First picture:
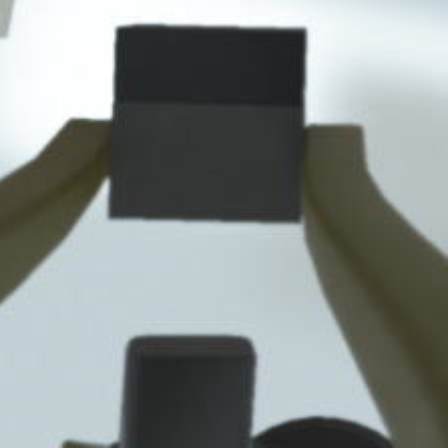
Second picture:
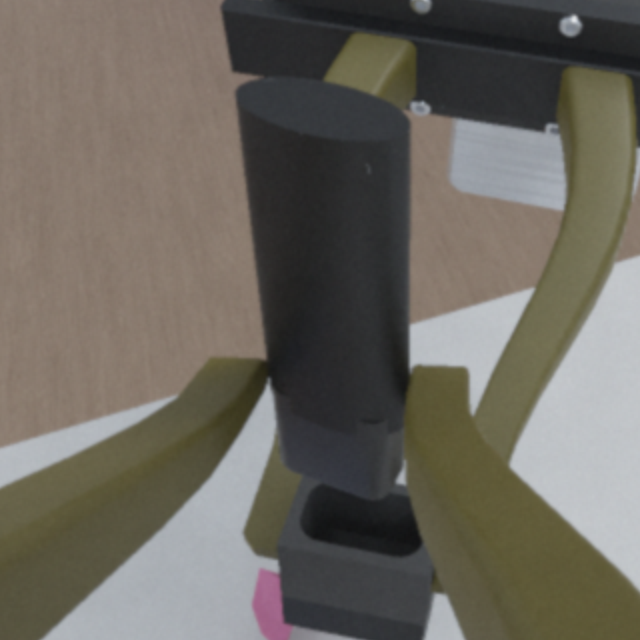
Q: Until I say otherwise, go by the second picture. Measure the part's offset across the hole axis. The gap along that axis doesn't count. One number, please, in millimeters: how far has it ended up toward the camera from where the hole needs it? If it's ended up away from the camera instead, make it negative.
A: +3.3 mm
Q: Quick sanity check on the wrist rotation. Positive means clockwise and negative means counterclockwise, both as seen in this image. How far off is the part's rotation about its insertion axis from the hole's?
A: 11.1°
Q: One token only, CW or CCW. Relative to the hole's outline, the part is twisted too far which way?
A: CW
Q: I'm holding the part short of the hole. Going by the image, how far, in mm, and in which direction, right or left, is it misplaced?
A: 3.4 mm, left
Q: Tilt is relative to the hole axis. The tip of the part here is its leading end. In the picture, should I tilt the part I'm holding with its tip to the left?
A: Yes
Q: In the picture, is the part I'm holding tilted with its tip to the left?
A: No
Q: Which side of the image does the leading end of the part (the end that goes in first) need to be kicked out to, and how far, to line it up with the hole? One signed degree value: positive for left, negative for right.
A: 1.8°
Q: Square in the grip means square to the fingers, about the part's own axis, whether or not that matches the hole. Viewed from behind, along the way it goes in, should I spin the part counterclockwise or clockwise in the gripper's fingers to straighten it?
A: counterclockwise
